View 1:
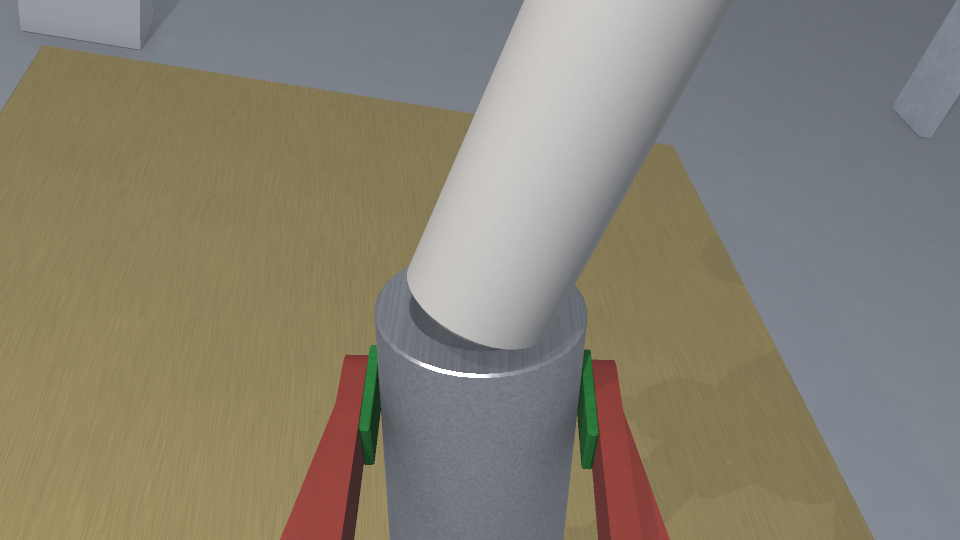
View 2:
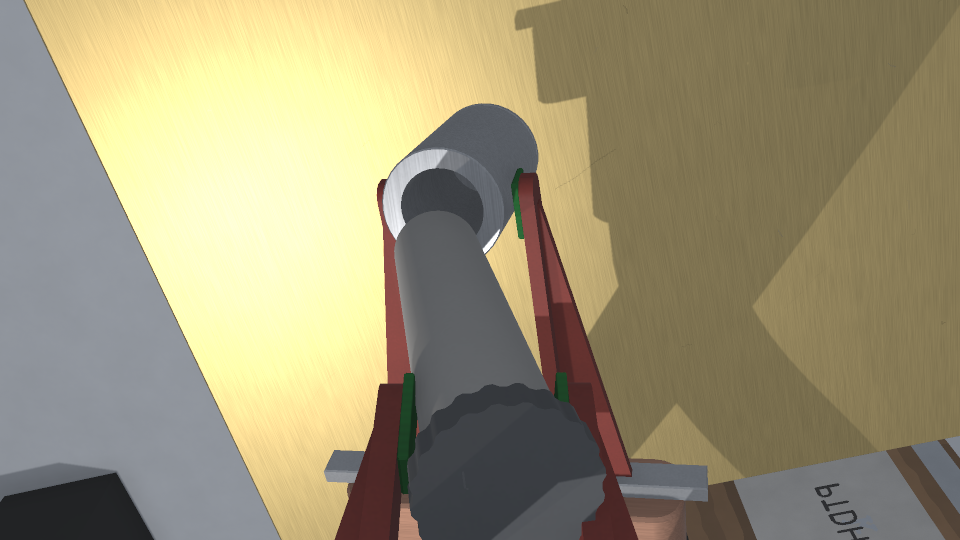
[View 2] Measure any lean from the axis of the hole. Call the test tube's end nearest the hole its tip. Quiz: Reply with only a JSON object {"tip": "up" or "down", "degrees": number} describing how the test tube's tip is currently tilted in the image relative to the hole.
{"tip": "down", "degrees": 5}
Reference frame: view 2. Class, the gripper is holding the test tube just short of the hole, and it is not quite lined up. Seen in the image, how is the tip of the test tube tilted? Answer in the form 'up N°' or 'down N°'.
down 5°
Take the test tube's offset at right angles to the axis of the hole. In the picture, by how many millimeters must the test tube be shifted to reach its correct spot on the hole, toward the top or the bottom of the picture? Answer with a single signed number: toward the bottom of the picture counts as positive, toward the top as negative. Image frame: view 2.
-8.7 mm
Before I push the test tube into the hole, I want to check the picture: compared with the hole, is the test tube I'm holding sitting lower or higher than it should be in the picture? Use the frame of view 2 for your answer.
lower
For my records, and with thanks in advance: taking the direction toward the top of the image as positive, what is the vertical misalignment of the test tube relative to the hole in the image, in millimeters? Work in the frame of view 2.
-8.7 mm
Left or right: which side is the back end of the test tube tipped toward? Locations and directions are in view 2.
Right
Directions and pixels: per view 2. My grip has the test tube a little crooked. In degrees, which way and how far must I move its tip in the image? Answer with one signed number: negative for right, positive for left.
-21°
